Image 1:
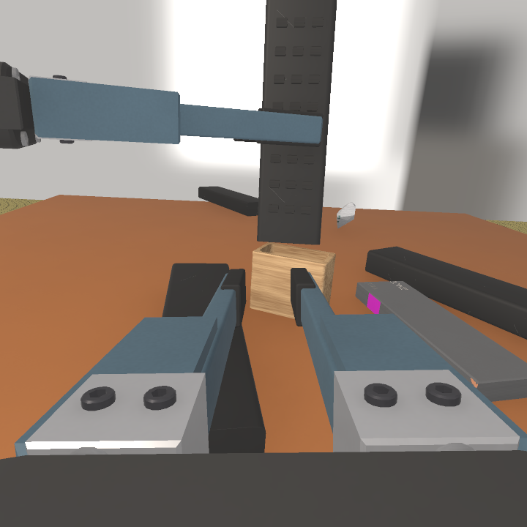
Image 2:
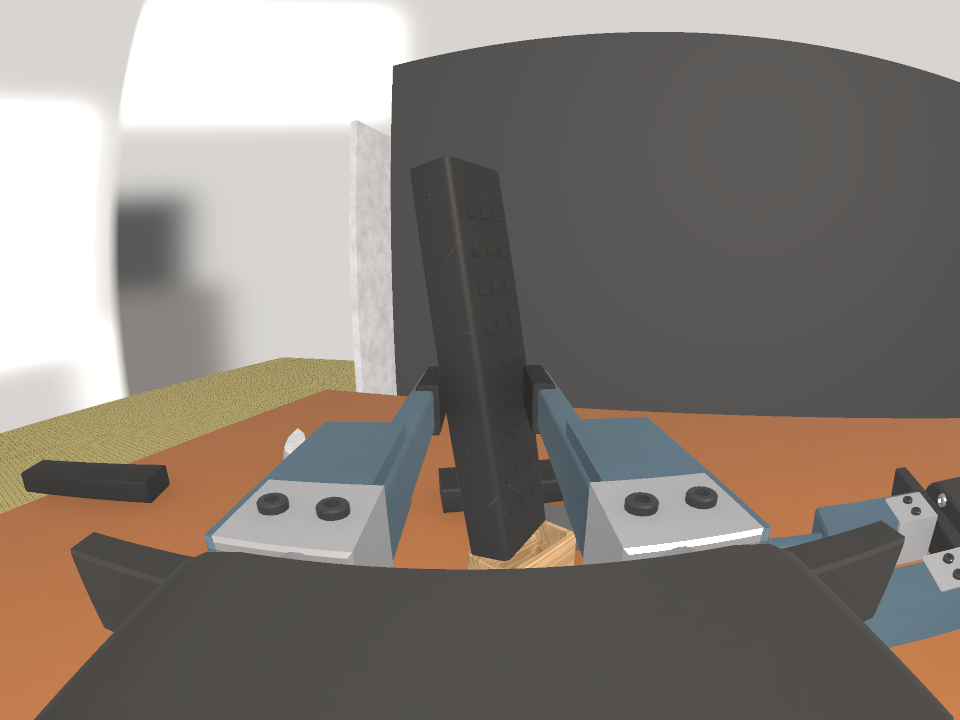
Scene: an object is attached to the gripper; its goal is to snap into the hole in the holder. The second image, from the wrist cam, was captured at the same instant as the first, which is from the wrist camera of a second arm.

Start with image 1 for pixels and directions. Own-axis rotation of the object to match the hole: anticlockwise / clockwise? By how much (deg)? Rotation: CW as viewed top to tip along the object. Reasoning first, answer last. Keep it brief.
Across its tip, its midline runs from [258, 239] to [319, 243]
Matched to the hole, that would run from [260, 238] to [318, 244]
So it's rolled about 15° anticlockwise
So: 15° clockwise

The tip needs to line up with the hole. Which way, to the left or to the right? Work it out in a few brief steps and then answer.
Tip at [288, 241], hole at [294, 252]
Gap along the axis ≈ 4.5 mm
Pushed straight in, it lands at [288, 249]
Its miss has a component of 6.7 px to the left
Scale that way ≈ 1.91 px/mm
Offset = 6.7 / 1.91 = 3.5 mm
So: right

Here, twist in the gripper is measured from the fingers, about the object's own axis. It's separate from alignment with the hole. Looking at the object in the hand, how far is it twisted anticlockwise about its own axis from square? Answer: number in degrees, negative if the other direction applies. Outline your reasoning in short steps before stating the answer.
Across its tip, its midline runs from [258, 239] to [319, 243]
Square in the fingers, that would run from [260, 241] to [315, 240]
So it's rolled about 31° clockwise
So: -31

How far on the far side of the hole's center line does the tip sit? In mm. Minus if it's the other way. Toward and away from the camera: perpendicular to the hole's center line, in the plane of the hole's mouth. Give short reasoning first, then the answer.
Image 1: tip at [288, 241], hole at [294, 252]
Image 2: tip at [510, 535], hole at [524, 543]
Let g be the gap along the axis, d the offset away from image 1's camera, and s the offset to the right in image 1
s ≈ -3.5 mm
In image 1 it looks 5.5 mm out along the axis: 0.96 g + 0.28 d = 5.5
In image 2 it looks -5.2 mm across the axis (right is positive): -0.92 d + 0.38 s = -5.2
Solving: g = 4.5 mm, d = 4.2 mm
So: 4.2

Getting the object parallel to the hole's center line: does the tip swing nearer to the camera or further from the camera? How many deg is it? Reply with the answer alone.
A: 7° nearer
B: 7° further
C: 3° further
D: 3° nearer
B

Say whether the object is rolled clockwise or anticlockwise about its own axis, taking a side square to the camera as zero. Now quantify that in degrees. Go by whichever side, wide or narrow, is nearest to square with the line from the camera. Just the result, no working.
4° clockwise
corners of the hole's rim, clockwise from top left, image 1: [257, 250], [270, 243], [331, 253], [322, 262]
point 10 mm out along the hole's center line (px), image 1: [296, 233]
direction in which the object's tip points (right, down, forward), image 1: [-0.04, 0.98, 0.19]
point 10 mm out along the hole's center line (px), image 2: [524, 520]
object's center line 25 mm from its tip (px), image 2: [501, 474]
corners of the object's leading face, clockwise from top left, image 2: [468, 554], [511, 513], [547, 517], [508, 562]
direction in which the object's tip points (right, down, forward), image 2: [0.15, 0.98, 0.13]
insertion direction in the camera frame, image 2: [0.02, 0.99, 0.17]
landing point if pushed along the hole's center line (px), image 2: [510, 545]

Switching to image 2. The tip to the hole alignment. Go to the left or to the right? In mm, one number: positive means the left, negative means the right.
-5.2
